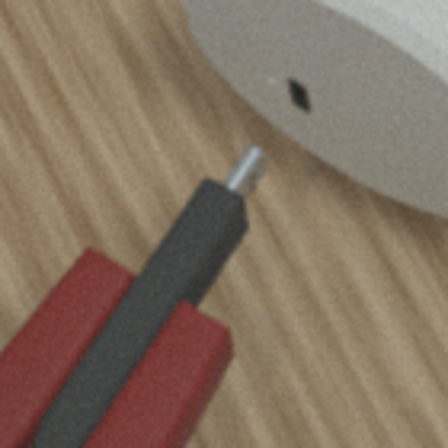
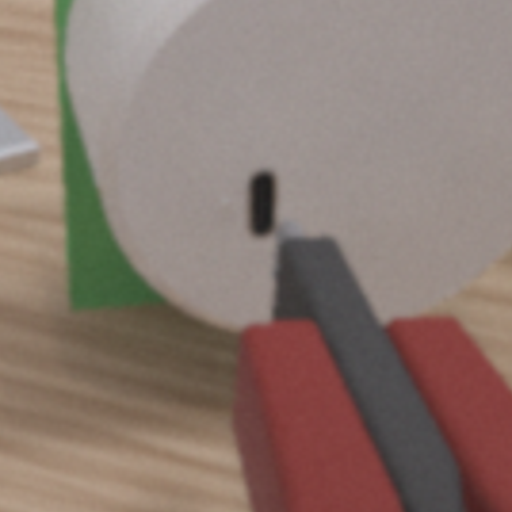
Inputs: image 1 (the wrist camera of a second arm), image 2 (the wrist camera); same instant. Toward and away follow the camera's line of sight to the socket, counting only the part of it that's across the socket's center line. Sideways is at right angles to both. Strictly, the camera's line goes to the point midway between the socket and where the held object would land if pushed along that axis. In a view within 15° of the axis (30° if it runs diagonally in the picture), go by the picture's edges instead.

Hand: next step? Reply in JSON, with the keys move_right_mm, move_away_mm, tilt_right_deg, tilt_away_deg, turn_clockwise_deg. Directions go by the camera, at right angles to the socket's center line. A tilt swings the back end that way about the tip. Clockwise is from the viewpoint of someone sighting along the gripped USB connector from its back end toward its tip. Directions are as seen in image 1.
{"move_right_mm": 0.0, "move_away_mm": 0.0, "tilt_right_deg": 0, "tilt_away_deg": -1, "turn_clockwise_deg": -4}

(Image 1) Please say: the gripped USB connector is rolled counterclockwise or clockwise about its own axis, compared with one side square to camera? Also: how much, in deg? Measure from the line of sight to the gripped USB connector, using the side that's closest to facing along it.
counterclockwise, 14°
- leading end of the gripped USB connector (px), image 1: [257, 157]
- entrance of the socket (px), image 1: [299, 95]
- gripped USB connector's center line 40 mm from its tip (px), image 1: [81, 422]
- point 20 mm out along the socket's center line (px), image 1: [216, 219]
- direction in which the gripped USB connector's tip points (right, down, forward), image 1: [0.49, -0.79, 0.36]
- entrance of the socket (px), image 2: [262, 204]
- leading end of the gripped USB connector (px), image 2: [285, 250]
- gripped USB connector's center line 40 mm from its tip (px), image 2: [403, 498]
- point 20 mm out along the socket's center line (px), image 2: [309, 300]
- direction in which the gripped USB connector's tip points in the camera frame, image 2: [-0.02, -0.47, 0.88]
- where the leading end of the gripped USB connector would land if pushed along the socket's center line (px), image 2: [262, 204]
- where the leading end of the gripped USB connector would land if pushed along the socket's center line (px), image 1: [299, 95]
